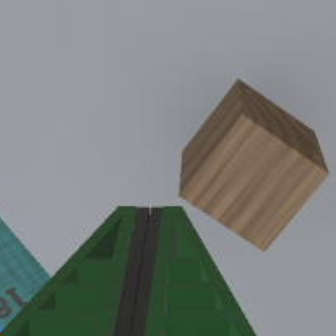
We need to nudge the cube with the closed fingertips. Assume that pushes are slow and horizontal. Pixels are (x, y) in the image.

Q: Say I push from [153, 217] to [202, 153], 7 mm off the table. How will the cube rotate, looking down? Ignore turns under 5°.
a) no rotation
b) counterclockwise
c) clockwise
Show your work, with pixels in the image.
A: In the image, it goes mostly up.
The center of mass is at [250, 161]. Projected to the push's height, it's at [249, 149].
The push's line passes left of the center of mass.
Pushing up, left of the center of mass, turns it clockwise.
Answer: c
